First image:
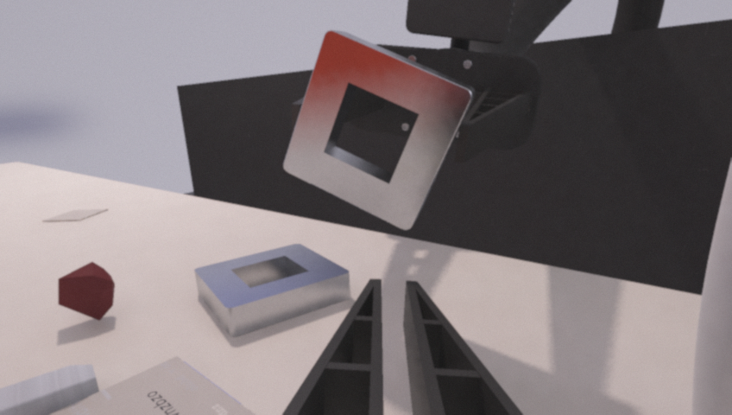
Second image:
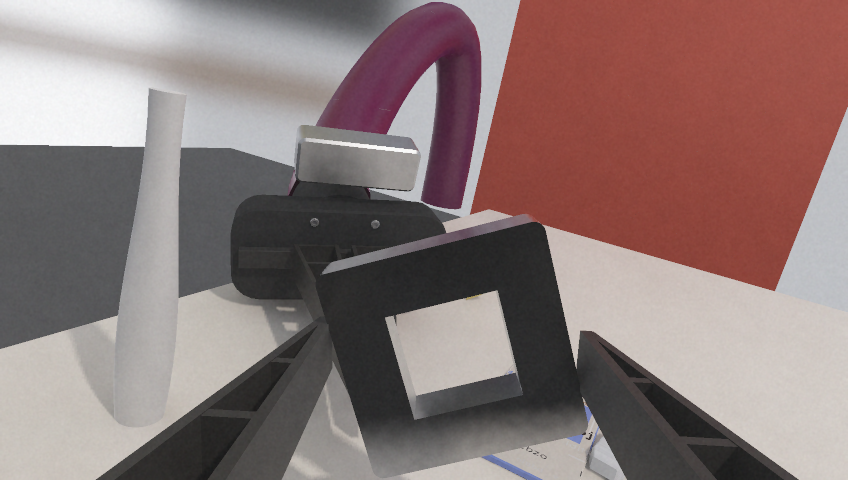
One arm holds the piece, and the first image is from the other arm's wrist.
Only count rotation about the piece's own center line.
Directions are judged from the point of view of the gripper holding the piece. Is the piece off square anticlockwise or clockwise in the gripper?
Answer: anticlockwise

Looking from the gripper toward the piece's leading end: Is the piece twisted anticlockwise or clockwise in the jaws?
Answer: anticlockwise
